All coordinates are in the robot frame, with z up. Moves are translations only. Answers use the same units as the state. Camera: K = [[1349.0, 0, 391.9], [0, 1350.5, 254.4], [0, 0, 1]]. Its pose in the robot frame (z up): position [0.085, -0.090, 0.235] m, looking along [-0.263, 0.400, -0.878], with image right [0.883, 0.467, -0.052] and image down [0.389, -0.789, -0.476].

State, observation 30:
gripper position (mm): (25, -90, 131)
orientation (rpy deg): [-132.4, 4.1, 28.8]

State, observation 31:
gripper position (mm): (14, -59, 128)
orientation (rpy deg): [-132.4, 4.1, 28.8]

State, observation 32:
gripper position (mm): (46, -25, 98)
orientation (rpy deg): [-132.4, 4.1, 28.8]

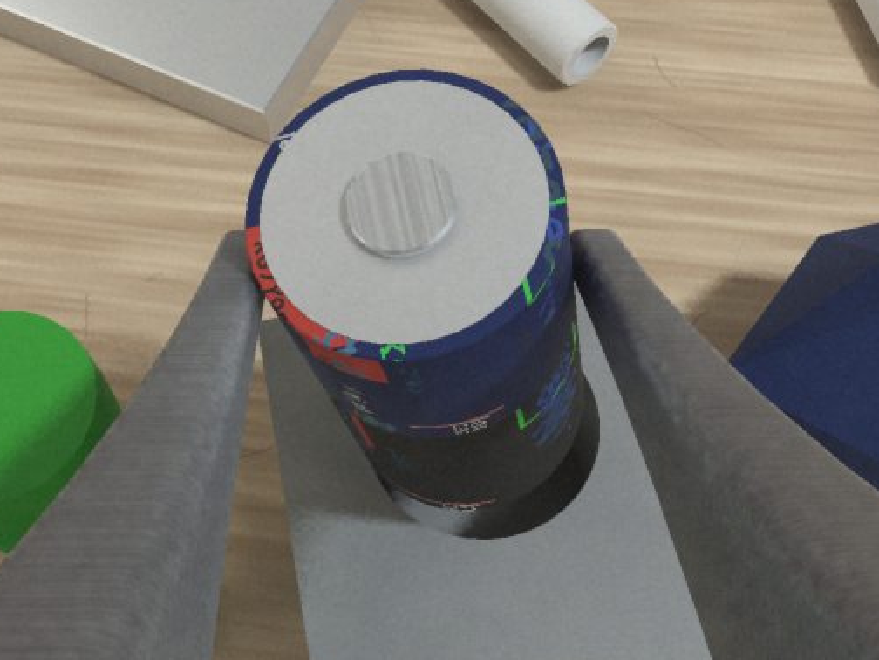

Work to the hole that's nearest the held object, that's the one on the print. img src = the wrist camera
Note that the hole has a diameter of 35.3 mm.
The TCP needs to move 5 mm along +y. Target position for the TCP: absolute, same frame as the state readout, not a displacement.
(46, -20, 98)

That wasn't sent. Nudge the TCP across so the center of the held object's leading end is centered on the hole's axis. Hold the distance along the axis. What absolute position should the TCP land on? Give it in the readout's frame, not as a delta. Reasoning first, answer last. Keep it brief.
Now at (46, -25, 98)
Move by (2, 1, 0)
x: 46 + 2 = 48
y: -25 + 1 = -24
z: 98 + 0 = 98
So: (48, -24, 98)
